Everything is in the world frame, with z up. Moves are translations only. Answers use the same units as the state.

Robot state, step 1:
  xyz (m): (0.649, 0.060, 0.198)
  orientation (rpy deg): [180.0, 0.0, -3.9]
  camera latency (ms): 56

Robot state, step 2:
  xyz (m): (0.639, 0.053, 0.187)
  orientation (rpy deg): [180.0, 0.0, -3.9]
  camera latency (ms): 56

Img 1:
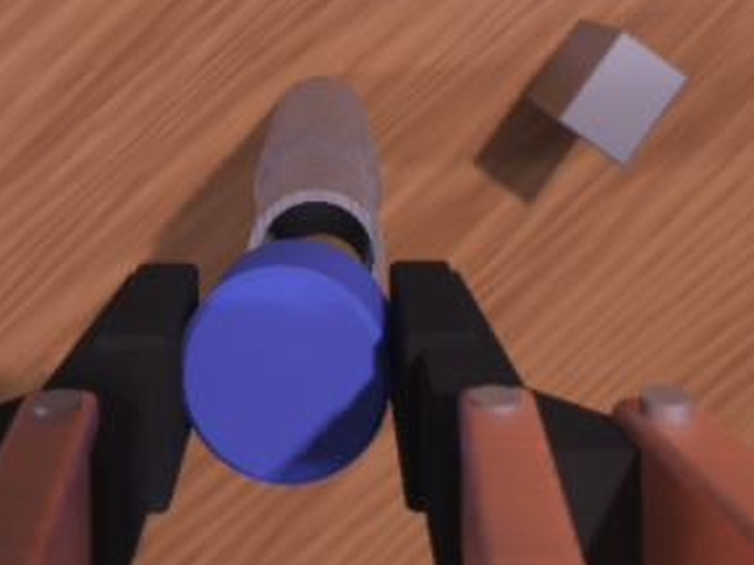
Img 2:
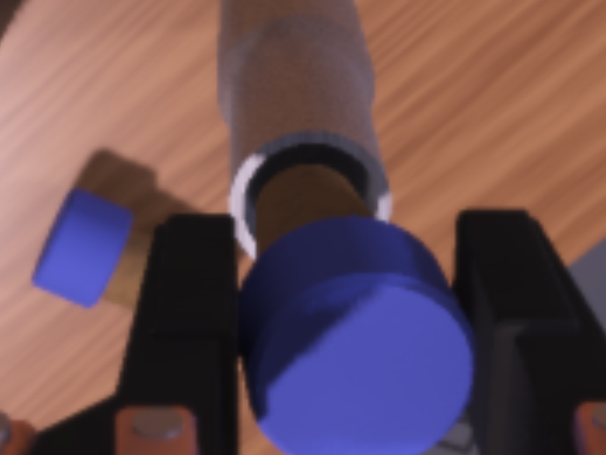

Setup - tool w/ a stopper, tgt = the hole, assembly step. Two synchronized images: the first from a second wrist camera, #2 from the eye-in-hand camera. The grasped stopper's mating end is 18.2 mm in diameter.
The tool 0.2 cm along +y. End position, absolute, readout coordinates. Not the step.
(0.639, 0.055, 0.187)
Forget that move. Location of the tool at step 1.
(0.649, 0.060, 0.198)
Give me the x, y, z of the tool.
(0.639, 0.053, 0.187)
